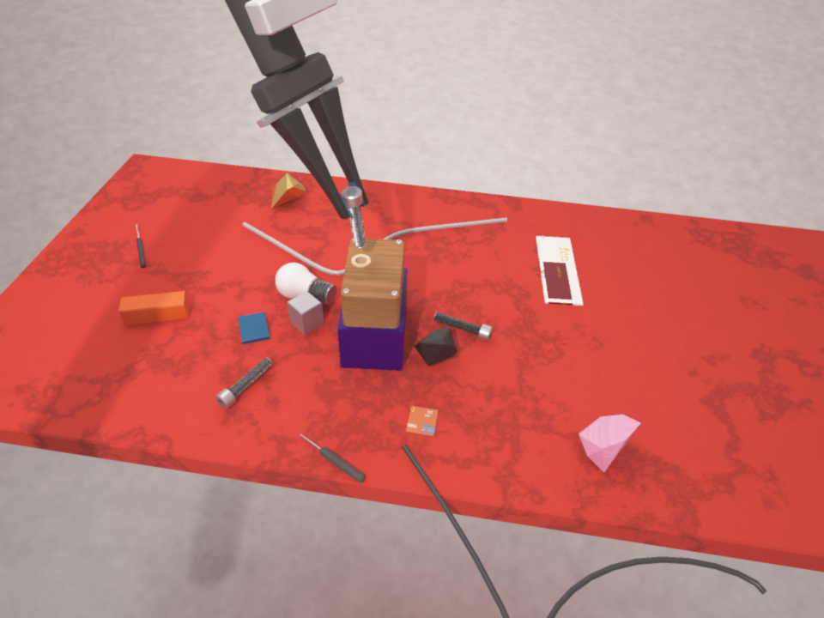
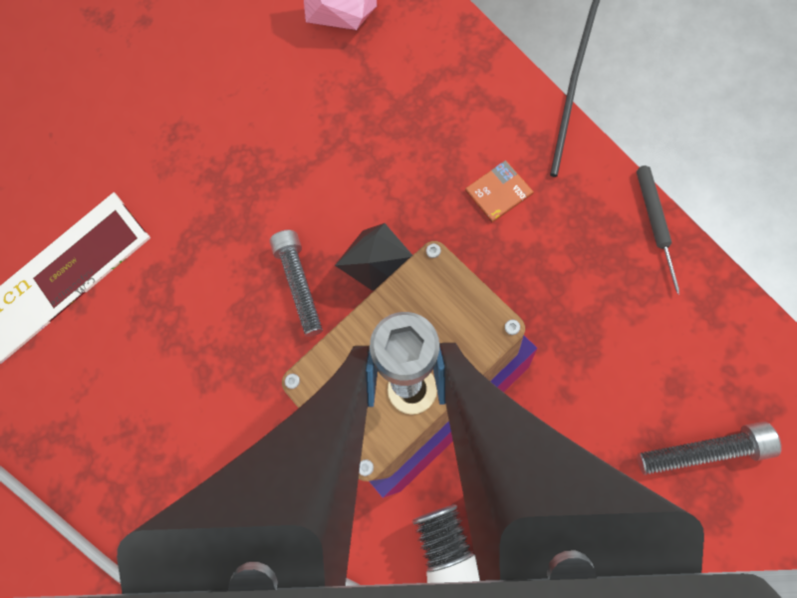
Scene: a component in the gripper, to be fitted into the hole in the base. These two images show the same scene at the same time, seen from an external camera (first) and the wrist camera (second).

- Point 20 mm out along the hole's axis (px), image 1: (360, 245)
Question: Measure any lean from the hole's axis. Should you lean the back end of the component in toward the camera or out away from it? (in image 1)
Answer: away
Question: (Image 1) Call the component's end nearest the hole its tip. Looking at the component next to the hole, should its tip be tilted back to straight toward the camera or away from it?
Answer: Its tip should be tilted back toward the camera.
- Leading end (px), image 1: (360, 244)
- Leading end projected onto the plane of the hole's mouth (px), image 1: (360, 260)
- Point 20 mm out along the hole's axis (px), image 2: (405, 382)
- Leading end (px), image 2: (405, 382)
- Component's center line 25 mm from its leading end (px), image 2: (405, 371)
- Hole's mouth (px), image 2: (412, 388)
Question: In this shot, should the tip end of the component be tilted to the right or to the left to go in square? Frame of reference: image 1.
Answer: It should be tilted to the left.
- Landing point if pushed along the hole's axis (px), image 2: (412, 389)
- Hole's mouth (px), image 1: (361, 260)
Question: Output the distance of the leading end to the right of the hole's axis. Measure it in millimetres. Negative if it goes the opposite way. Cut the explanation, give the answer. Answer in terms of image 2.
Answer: 0
